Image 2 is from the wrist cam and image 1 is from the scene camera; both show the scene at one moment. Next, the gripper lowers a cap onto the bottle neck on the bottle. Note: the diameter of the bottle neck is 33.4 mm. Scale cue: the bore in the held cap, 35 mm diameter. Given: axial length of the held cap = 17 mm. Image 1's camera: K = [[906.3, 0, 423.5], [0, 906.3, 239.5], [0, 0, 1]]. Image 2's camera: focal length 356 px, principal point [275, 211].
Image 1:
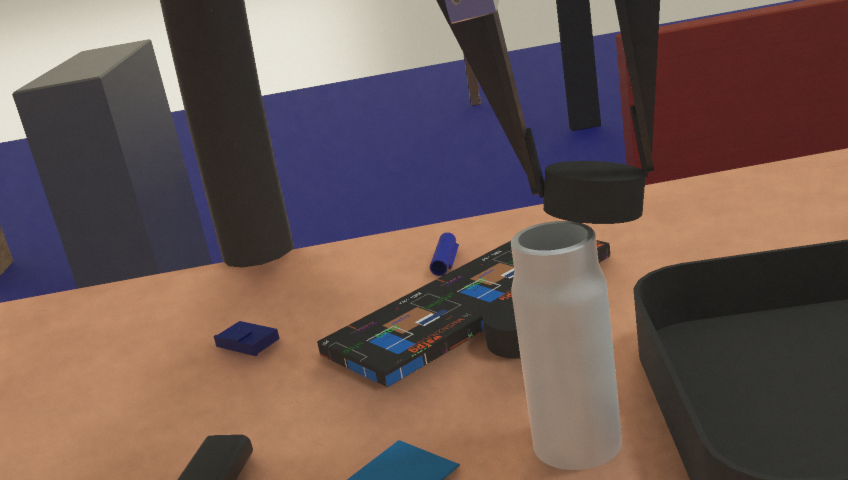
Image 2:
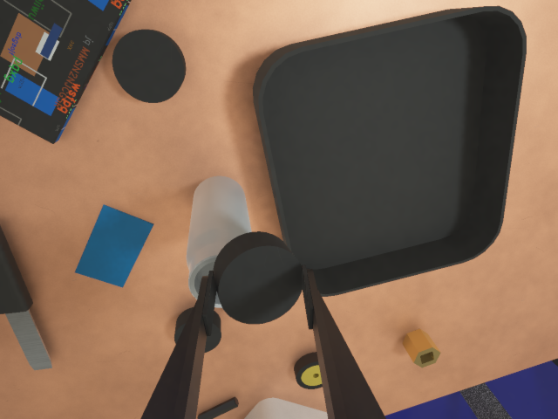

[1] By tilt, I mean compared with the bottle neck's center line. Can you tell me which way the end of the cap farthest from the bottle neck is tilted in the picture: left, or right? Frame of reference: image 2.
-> Right
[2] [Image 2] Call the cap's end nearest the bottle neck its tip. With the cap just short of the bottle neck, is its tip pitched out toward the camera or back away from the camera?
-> Back away from the camera
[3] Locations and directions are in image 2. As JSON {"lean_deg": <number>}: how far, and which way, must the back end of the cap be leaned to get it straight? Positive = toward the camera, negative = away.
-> {"lean_deg": -7}
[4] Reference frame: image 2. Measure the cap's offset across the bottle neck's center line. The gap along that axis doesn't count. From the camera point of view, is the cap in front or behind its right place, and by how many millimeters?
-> In front, 10 mm
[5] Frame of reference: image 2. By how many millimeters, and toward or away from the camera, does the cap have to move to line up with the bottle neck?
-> 10 mm away from the camera.
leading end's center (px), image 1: [592, 211]
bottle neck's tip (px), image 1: [552, 236]
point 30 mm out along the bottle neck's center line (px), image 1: [543, 164]
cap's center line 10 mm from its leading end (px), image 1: [593, 186]
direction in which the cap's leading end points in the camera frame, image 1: [-0.01, 0.96, 0.28]
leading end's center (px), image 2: [253, 268]
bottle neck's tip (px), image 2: [222, 282]
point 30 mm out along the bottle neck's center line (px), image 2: [223, 327]
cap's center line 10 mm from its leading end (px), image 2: [258, 279]
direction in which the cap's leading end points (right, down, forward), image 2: [-0.30, -0.32, 0.90]
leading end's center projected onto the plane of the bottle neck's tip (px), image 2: [252, 262]
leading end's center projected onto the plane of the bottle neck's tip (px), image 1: [593, 223]
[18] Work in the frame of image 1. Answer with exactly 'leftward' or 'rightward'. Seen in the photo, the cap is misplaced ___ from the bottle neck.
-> rightward
